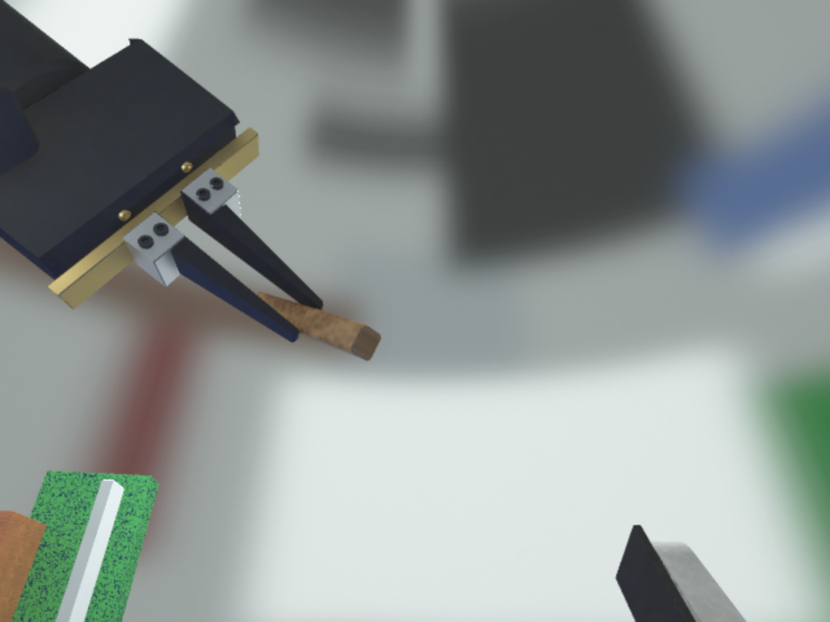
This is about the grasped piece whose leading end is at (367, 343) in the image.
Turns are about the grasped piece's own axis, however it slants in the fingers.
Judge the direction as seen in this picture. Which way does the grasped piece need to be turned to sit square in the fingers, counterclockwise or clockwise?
clockwise

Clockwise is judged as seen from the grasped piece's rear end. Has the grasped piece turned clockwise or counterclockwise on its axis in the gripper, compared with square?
clockwise
